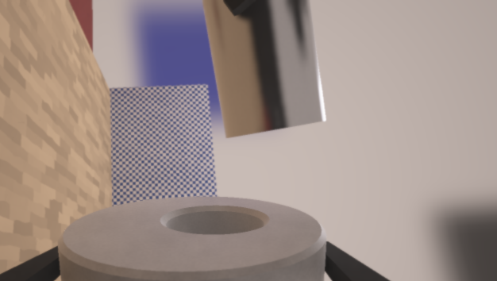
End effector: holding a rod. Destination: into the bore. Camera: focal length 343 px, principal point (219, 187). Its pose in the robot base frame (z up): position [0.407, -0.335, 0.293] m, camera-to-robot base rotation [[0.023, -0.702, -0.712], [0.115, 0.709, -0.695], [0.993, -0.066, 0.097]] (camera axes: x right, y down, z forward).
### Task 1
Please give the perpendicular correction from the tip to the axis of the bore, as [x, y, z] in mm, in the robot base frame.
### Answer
[-8.1, -12.9, -17.7]
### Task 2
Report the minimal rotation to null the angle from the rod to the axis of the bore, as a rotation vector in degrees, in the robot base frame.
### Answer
[-6, -8, 3]
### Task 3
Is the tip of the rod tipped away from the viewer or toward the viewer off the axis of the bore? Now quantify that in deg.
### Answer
toward, 1 degree
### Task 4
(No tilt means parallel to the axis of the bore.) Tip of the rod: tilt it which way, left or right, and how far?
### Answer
10° to the left
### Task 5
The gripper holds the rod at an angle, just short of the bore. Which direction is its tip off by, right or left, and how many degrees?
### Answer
Right, 10 degrees
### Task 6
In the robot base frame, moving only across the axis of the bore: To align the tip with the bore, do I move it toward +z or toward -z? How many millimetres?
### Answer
-z, 17.7 mm
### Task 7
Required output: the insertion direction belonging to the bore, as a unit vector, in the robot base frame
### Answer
[-0.82, 0.57, -0.04]
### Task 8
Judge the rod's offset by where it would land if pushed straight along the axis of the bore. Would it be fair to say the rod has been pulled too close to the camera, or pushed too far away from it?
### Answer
pulled
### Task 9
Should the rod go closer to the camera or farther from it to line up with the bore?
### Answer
Farther
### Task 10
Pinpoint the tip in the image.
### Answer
(274, 129)
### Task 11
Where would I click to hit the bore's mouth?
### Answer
(215, 217)
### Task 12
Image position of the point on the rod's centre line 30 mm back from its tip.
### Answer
(259, 31)
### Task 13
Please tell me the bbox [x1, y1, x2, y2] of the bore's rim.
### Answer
[166, 206, 263, 232]
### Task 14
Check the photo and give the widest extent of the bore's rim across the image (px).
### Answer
98 px
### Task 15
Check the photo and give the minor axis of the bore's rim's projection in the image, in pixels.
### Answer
26 px
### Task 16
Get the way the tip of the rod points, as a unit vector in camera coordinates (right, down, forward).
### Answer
[0.17, 0.97, 0.14]
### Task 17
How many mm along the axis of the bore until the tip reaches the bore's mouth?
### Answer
32.5 mm
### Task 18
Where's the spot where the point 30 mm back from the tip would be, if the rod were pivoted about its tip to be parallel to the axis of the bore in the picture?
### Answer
(276, 29)
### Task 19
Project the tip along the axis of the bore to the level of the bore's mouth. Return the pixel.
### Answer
(272, 227)
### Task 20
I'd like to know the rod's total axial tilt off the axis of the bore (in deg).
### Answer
10 degrees
